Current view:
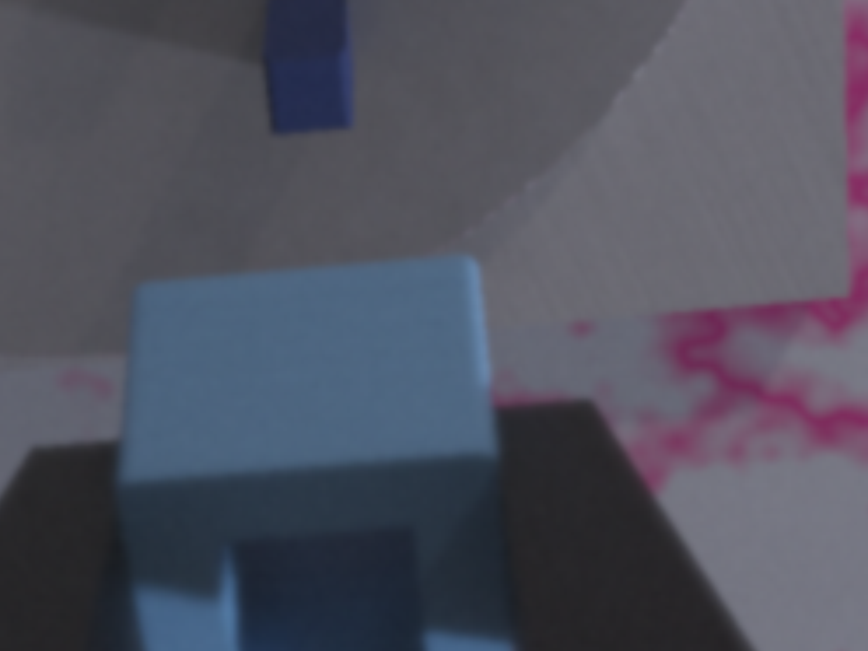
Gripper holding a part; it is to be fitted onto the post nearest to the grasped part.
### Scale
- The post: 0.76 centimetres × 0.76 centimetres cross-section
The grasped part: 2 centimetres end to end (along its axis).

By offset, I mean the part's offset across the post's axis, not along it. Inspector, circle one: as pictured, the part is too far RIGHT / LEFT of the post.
Right
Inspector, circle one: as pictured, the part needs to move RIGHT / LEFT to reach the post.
Left
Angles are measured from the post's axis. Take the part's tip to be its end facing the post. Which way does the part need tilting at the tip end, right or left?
Right
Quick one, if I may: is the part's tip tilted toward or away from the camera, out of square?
Toward
